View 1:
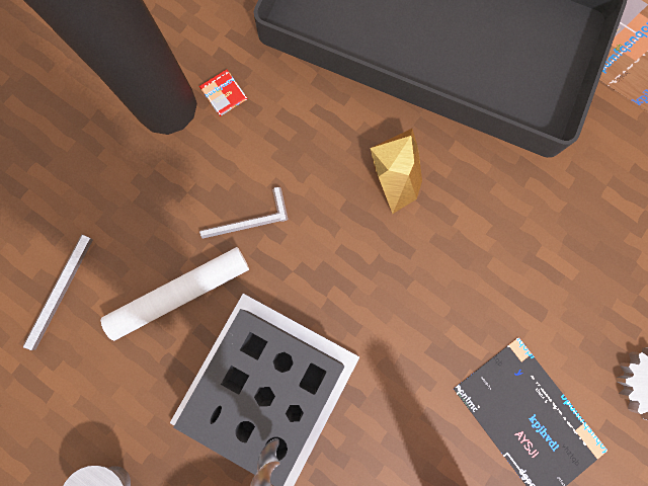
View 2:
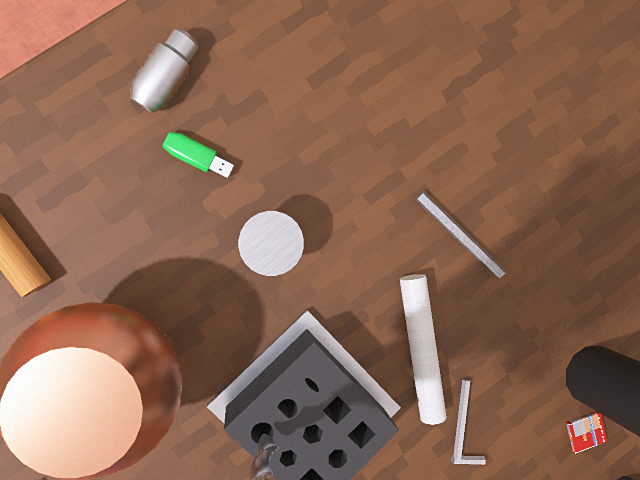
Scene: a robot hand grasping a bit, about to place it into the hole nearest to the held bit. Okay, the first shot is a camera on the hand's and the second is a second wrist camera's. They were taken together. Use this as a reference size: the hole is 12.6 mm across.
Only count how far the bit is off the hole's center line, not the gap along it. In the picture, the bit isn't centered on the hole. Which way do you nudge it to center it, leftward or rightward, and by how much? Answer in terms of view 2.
Leftward, 3.2 mm

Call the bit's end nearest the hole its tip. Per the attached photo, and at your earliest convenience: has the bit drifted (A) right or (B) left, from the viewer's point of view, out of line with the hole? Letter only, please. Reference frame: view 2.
A

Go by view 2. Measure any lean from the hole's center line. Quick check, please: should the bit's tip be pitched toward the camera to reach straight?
Yes

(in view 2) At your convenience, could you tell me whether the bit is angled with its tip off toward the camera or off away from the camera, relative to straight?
Away

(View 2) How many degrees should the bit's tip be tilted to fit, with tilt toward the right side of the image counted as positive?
-9°

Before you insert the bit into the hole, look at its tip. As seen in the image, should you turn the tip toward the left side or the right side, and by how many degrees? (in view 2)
The left side, 9 degrees

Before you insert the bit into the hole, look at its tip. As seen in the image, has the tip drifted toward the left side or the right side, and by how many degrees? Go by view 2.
The right side, 9 degrees
